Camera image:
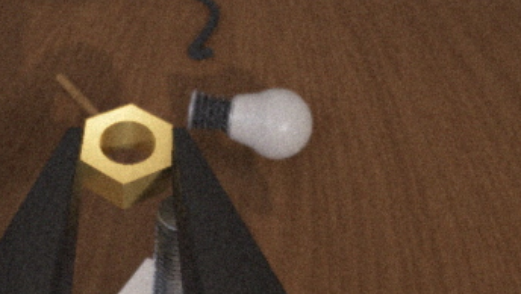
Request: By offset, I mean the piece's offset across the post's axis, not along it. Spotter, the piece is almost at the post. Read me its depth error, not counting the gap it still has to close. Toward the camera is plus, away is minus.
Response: -10 mm
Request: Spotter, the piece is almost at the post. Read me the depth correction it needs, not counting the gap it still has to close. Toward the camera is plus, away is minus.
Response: +10 mm
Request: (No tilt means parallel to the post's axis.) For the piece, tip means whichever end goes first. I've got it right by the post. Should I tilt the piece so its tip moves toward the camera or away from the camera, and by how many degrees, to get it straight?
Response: Tip toward the camera, 11.1°
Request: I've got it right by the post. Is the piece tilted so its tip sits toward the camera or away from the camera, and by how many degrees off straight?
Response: Tip away from the camera, 11.1°
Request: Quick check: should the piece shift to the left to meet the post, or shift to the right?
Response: It should shift to the right.
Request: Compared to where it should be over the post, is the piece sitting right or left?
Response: left
